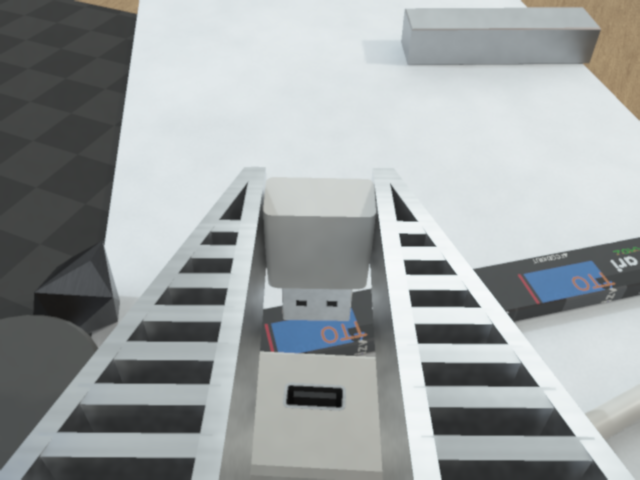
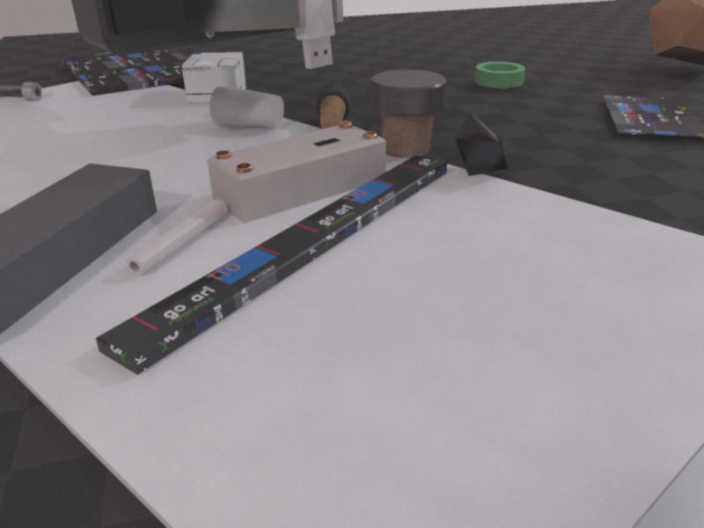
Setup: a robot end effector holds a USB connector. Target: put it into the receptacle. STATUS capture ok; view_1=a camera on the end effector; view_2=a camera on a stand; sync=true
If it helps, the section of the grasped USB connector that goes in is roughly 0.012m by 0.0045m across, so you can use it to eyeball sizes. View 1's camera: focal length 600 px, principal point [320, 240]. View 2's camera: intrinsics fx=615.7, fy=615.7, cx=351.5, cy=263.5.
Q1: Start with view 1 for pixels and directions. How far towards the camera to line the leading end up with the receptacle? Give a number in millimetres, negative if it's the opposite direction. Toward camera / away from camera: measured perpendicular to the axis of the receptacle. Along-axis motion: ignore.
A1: -3.3
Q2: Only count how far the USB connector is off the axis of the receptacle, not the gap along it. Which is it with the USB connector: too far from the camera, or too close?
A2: Too close to the camera, 3.3 mm.
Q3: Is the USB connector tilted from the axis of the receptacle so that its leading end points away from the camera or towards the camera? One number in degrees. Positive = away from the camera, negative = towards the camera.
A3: 6
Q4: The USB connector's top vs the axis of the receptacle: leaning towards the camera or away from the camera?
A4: towards
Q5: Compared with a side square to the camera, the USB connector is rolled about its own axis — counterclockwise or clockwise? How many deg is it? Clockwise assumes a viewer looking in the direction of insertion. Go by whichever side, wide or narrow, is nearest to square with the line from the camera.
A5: counterclockwise, 1°
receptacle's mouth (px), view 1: [314, 396]
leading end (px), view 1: [316, 310]
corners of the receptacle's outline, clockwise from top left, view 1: [287, 385], [343, 387], [342, 408], [285, 405]
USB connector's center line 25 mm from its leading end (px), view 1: [319, 219]
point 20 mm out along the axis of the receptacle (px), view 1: [314, 343]
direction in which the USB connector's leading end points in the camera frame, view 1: [-0.02, 0.64, 0.77]
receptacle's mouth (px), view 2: [327, 142]
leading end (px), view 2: [319, 66]
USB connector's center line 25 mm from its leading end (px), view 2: [312, 5]
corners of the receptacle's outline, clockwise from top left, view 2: [312, 143], [334, 137], [341, 140], [318, 146]
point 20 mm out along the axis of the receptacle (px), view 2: [325, 99]
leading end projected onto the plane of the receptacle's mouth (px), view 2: [322, 140]
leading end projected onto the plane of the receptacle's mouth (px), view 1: [315, 409]
